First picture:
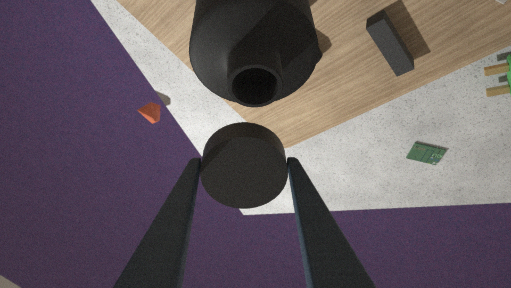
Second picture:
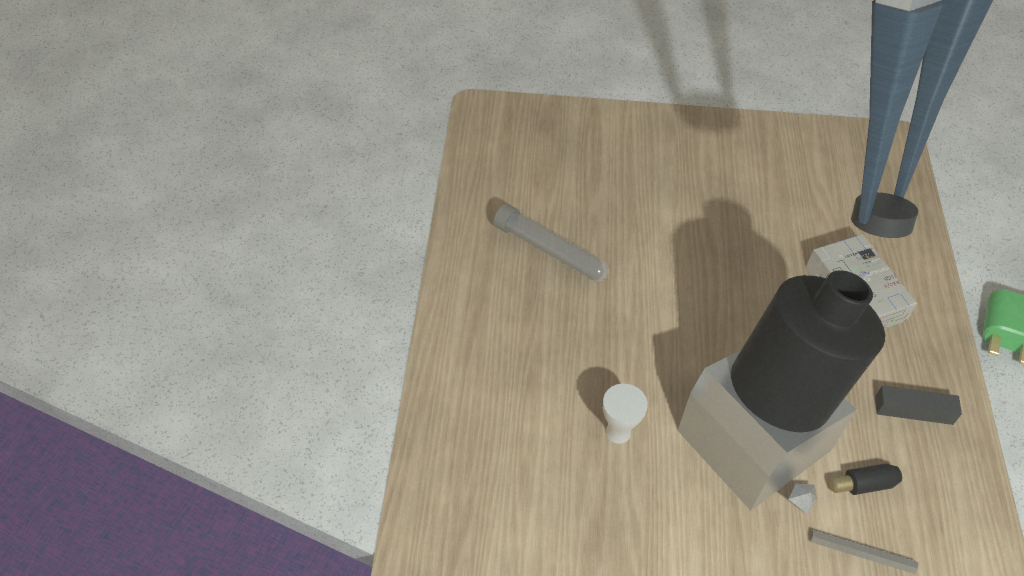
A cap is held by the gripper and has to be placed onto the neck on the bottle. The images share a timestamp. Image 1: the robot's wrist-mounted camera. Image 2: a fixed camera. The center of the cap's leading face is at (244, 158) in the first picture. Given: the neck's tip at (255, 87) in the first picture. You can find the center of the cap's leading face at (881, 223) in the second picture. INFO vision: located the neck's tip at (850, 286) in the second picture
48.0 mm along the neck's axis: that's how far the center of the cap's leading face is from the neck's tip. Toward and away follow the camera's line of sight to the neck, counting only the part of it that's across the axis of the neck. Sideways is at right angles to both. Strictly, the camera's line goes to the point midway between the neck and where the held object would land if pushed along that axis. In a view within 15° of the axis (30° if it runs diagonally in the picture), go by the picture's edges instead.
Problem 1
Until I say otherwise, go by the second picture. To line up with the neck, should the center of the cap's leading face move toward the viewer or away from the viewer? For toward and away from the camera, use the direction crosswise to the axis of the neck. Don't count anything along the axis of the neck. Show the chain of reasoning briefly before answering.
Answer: The second picture: leading end at (881, 223), neck at (850, 286)
The first picture: leading end at (244, 158), neck at (255, 87)
Let g be the gap along the axis, d the offset away from the second picture's camera, and s the offset to the right in the second picture
s ≈ -5.0 mm
In the second picture it looks 37.2 mm out along the axis: 0.83 g + 0.56 d = 37.2
In the first picture it looks -5.2 mm across the axis (right is positive): 0.98 d + 0.2 s = -5.2
Solving: g = 47.7 mm, d = -4.3 mm
Answer: Away
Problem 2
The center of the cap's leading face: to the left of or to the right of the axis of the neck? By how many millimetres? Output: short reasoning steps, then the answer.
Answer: Leading end at (881, 223), neck at (850, 286)
Gap along the axis ≈ 48.0 mm
Pushed straight on, it lands at (840, 285)
Its miss has a component of 9.1 px to the left
Scale that way ≈ 1.8 px/mm
Offset = 9.1 / 1.8 = 5.1 mm
Answer: 5.1 mm left
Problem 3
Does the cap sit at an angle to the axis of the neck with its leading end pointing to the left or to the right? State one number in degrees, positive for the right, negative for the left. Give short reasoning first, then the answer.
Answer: Leading end at (881, 223)
10 mm back along its center line: (886, 207)
If it were straight, that would be at (890, 210)
The difference has a component of 5.4 px to the left
At about 1.93 px/mm, that's 5.4 / 1.93 = 2.8 mm
Its back end leans asin(2.8 / 10) = 16° that way, so its leading end points to the right
Answer: 16
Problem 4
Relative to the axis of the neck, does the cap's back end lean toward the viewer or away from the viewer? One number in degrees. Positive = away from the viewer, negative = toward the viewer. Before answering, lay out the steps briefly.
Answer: Leading end at (881, 223)
10 mm back along its center line: (886, 207)
If it were straight, that would be at (890, 210)
The difference has a component of 0.7 px away from the viewer
At about 0.95 px/mm, that's 0.7 / 0.95 = 0.7 mm
Its back end leans asin(0.7 / 10) = 4° that way, so its leading end points toward the viewer
Answer: 4
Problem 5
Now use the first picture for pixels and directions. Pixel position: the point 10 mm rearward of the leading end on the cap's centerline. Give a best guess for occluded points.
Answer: (244, 173)
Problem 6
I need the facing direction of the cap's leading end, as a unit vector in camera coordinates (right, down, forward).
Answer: [-0.03, -0.52, 0.85]
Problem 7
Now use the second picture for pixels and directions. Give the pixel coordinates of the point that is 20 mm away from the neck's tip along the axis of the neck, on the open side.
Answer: (867, 261)
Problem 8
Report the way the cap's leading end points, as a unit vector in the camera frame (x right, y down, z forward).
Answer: [-0.04, 0.85, 0.53]
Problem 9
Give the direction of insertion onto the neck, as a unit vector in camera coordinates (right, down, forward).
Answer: [-0.23, 0.69, 0.68]
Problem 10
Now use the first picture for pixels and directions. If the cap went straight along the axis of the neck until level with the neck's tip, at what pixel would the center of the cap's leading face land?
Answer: (243, 80)
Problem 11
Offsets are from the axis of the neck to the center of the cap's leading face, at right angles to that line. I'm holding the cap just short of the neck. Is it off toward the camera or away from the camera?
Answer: It's off toward the camera.
